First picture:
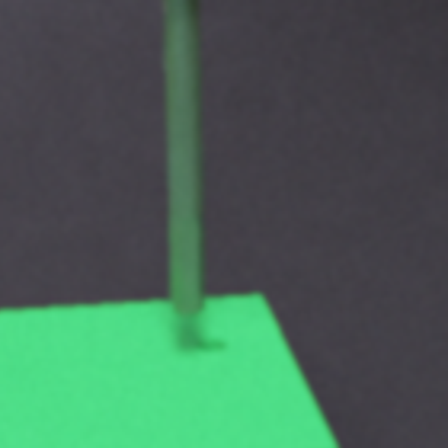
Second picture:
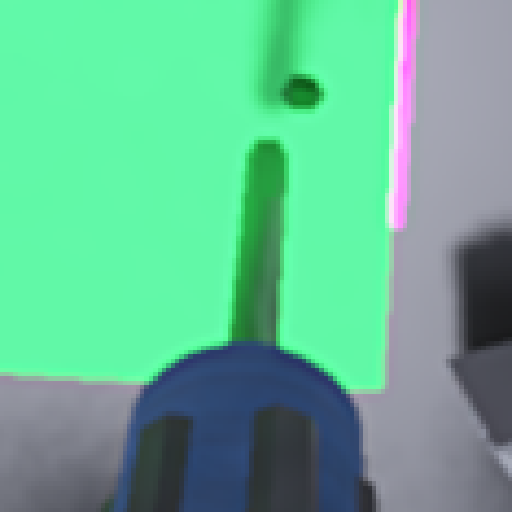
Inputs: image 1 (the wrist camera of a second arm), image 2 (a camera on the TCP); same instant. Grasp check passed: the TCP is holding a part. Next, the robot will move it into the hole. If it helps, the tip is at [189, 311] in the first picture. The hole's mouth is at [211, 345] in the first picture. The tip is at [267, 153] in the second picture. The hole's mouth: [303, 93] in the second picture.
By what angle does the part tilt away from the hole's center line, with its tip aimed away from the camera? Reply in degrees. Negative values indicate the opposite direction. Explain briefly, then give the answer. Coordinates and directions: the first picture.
Tip at [189, 311]
20 mm back along its center line: [184, 109]
If it were straight, that would be at [184, 110]
The difference has a component of 1.0 px away from the camera
At about 2.73 px/mm, that's 1.0 / 2.73 = 0.4 mm
Its rear end leans asin(0.4 / 20) = 1° that way, so its tip points towards the camera
Final answer: -1
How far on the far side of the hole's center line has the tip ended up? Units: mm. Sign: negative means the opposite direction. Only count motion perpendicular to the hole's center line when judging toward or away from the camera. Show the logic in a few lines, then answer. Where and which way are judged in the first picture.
The first picture: tip at [189, 311], hole at [211, 345]
The second picture: tip at [267, 153], hole at [303, 93]
Let g be the gap along the axis, d the offset away from the first picture's camera, and s the offset to the right in the first picture
s ≈ -2.1 mm
In the first picture it looks 3.4 mm out along the axis: 0.93 g + 0.36 d = 3.4
In the second picture it looks 4.6 mm out along the axis: 0.42 g - 0.9 d + 0.11 s = 4.6
Solving: g = 4.9 mm, d = -3.1 mm
Final answer: -3.1
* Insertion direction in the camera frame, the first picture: [0.01, 0.93, 0.37]
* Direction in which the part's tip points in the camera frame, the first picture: [0.01, 0.93, 0.36]
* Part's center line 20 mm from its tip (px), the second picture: [257, 286]
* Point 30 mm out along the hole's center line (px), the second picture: [295, 296]
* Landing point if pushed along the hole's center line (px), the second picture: [269, 125]
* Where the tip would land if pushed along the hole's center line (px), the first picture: [190, 357]
